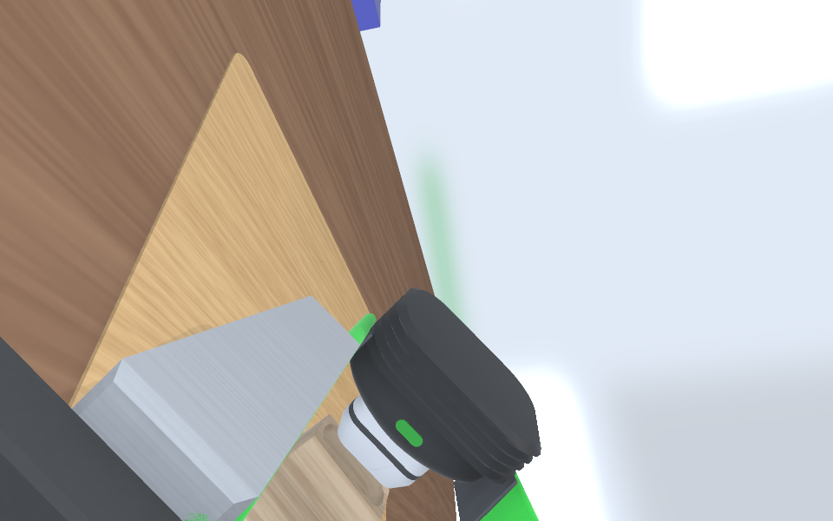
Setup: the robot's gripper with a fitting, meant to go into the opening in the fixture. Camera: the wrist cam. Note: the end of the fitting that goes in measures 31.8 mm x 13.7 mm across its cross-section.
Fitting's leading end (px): (367, 454)
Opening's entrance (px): (354, 463)
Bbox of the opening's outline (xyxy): [323, 423, 383, 505]
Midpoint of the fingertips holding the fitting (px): (417, 401)
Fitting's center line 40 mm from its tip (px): (453, 378)
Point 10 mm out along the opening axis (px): (376, 447)
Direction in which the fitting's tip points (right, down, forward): [-0.69, 0.68, 0.24]
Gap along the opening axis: 8.4 mm
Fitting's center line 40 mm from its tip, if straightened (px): (464, 385)
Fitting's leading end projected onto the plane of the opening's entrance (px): (347, 468)

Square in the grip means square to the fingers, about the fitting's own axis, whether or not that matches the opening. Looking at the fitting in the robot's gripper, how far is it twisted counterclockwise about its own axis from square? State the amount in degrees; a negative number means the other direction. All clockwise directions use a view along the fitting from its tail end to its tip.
-1

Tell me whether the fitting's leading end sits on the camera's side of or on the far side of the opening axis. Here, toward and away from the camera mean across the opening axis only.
Camera's side

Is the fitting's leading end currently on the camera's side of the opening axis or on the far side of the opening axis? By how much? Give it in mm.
Camera's side, 5.1 mm

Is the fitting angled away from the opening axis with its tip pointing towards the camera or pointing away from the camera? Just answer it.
Away

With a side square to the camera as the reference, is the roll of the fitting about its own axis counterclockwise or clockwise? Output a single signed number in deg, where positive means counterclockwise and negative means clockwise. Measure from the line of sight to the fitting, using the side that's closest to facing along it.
+14

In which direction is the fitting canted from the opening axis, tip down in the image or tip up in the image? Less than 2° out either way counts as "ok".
Down

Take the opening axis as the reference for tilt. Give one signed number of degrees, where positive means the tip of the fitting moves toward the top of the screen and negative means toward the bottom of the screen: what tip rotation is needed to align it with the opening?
5
